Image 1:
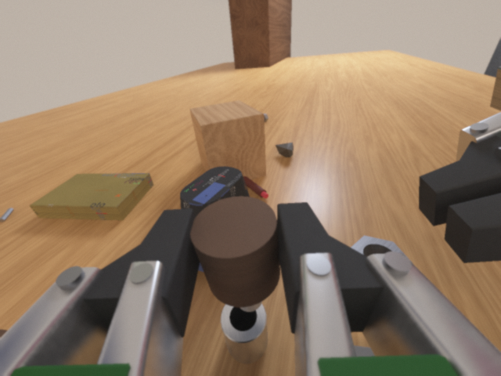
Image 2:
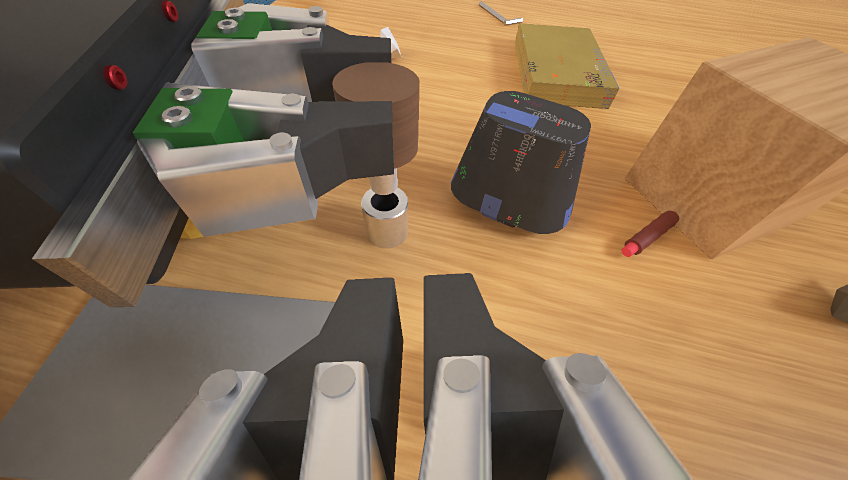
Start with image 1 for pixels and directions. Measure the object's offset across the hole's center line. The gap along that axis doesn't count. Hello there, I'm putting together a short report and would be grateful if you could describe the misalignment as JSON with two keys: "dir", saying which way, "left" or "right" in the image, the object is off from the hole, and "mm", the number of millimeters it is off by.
{"dir": "right", "mm": 4}
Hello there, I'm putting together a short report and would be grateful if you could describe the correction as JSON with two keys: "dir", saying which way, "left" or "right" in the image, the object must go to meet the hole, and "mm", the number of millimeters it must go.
{"dir": "left", "mm": 4}
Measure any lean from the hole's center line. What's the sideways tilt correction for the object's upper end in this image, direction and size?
Right, 2.7°
